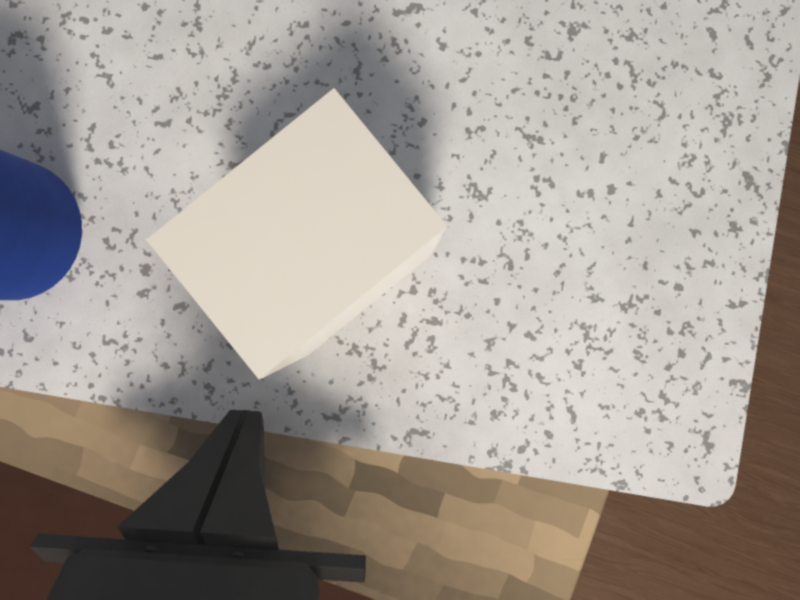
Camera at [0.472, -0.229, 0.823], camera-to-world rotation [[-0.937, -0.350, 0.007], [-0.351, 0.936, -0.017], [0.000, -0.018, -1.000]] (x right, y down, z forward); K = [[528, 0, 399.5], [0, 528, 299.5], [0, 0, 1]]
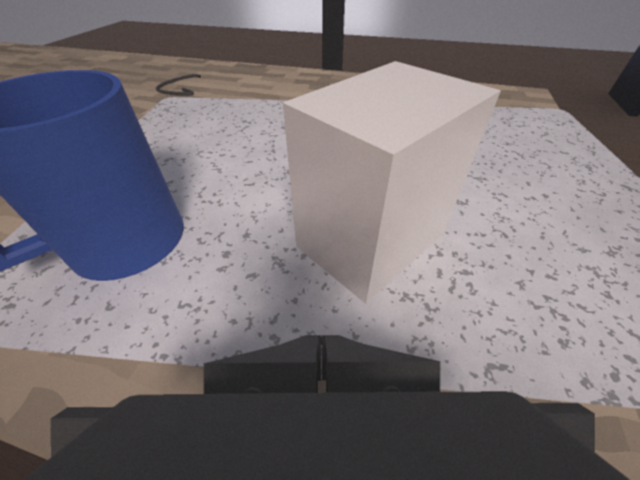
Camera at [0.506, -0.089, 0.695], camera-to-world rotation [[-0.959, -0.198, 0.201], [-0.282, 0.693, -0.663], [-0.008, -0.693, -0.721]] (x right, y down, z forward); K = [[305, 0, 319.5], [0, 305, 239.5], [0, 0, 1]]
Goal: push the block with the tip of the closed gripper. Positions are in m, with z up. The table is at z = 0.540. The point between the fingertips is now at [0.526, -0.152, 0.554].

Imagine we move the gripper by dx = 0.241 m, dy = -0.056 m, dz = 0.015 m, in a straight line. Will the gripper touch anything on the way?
Yes.

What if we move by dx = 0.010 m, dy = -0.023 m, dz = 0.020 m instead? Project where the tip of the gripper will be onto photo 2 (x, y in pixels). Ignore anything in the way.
[314, 276]

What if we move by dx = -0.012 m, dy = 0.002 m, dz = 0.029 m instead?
[347, 324]

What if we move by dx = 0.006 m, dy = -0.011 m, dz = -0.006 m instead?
[316, 325]
